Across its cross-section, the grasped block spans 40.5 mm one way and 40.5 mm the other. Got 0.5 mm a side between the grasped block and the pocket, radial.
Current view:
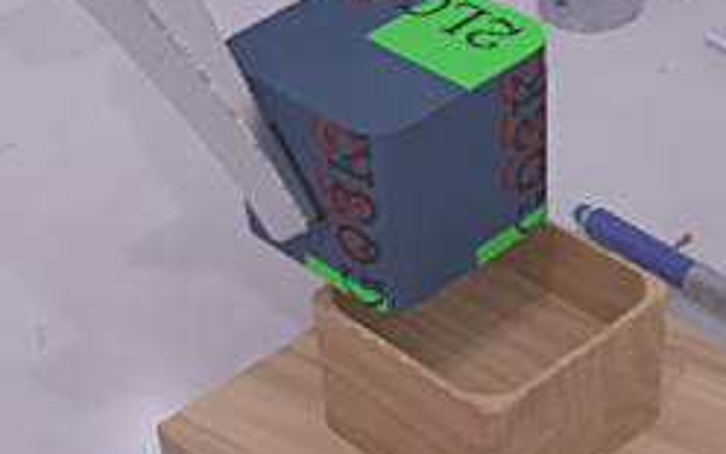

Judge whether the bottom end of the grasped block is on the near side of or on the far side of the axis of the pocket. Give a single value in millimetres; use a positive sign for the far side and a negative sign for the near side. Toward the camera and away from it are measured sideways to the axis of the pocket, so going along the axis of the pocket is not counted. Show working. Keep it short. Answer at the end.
Leading end at (397, 215), pocket at (488, 291)
Gap along the axis ≈ 4.9 mm
Pushed straight in, it lands at (399, 238)
Its miss has a component of 57.2 px to the far side
Scale that way ≈ 3.57 px/mm
Offset = 57.2 / 3.57 = 16.0 mm
Answer: 16.0

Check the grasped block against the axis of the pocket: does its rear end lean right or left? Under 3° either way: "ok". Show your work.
Leading end at (397, 215)
30 mm back along its center line: (384, 62)
If it were straight, that would be at (386, 60)
The difference has a component of 2.4 px left
At about 6.26 px/mm, that's 2.4 / 6.26 = 0.4 mm
Its rear end leans asin(0.4 / 30) = 1° that way, so its leading end points right
Answer: ok

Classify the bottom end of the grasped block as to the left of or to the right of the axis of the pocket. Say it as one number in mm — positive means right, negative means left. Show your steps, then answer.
Leading end at (397, 215), pocket at (488, 291)
Gap along the axis ≈ 4.9 mm
Pushed straight in, it lands at (399, 238)
Its miss has a component of 86.8 px left
Scale that way ≈ 5.85 px/mm
Offset = 86.8 / 5.85 = 14.8 mm
Answer: -14.8

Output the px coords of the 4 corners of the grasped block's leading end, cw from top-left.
(232, 221), (401, 121), (564, 208), (393, 322)

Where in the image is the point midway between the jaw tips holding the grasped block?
(402, 171)

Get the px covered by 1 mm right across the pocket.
6.0

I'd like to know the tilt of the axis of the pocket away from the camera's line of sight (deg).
52°

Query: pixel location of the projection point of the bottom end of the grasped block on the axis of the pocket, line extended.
(488, 267)
